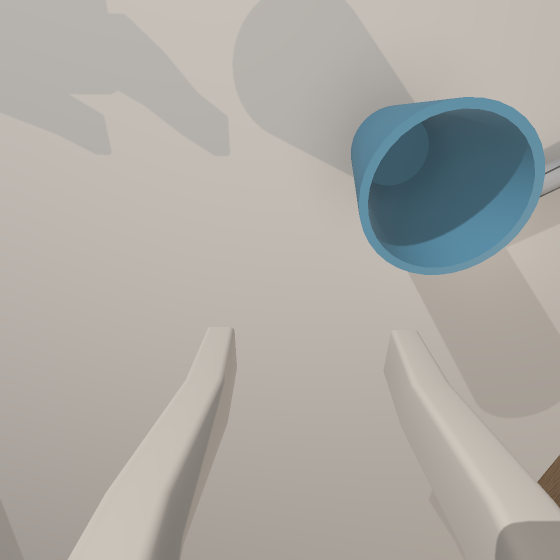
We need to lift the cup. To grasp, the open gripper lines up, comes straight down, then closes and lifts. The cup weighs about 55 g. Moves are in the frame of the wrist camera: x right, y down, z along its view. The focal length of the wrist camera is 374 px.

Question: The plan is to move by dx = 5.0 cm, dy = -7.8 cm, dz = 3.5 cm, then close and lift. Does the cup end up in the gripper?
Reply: No.

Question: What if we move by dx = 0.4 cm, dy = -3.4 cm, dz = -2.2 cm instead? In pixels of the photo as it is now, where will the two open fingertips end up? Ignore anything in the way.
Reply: (242, 249) and (422, 252)

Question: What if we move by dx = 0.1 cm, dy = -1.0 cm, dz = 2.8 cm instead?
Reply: (245, 315) and (369, 317)

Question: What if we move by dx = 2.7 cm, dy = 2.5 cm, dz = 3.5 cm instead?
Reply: (303, 390) and (423, 392)

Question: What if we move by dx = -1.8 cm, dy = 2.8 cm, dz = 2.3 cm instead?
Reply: (198, 406) and (327, 409)
